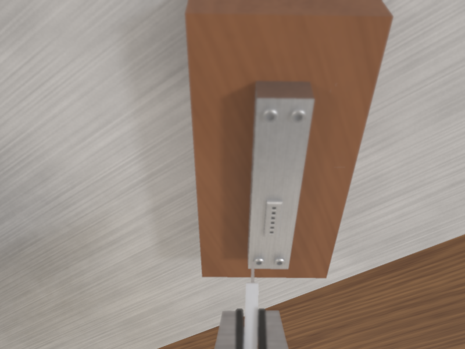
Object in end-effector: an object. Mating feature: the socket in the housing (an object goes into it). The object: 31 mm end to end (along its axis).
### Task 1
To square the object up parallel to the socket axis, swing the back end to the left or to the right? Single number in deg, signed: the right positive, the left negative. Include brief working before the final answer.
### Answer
Tip at (252, 272)
20 mm back along its center line: (251, 336)
If it were straight, that would be at (254, 331)
The difference has a component of 4.0 px to the left
At about 3.52 px/mm, that's 4.0 / 3.52 = 1.1 mm
Its back end leans asin(1.1 / 20) = 3° that way, so its tip points to the right
Final answer: 3

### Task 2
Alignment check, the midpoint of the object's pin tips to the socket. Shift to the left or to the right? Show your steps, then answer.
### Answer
Tip at (252, 272), socket at (272, 221)
Gap along the axis ≈ 22.6 mm
Pushed straight in, it lands at (251, 219)
Its miss has a component of 21.5 px to the left
Scale that way ≈ 2.81 px/mm
Offset = 21.5 / 2.81 = 7.7 mm
Final answer: right

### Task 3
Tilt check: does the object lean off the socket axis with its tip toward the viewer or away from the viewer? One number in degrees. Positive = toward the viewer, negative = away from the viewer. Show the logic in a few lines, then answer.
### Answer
Tip at (252, 272)
20 mm back along its center line: (251, 336)
If it were straight, that would be at (254, 331)
The difference has a component of 5.3 px away from the viewer
At about 1.79 px/mm, that's 5.3 / 1.79 = 3.0 mm
Its back end leans asin(3.0 / 20) = 9° that way, so its tip points toward the viewer
Final answer: 9

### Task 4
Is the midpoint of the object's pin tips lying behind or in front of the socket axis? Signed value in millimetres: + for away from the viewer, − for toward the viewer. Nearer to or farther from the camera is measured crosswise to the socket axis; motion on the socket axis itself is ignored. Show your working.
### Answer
Tip at (252, 272), socket at (272, 221)
Gap along the axis ≈ 22.6 mm
Pushed straight in, it lands at (251, 219)
Its miss has a component of 2.9 px toward the viewer
Scale that way ≈ 1.91 px/mm
Offset = 2.9 / 1.91 = 1.5 mm
Final answer: -1.5

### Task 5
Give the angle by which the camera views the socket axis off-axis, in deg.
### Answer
48

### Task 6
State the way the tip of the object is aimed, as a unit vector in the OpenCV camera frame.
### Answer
[0.05, -0.76, 0.64]
